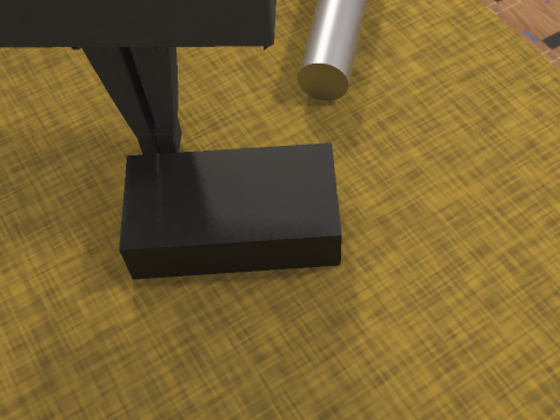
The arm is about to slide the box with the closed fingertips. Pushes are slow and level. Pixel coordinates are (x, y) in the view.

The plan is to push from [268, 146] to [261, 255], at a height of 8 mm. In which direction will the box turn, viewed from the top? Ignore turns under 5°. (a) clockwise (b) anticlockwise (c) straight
a
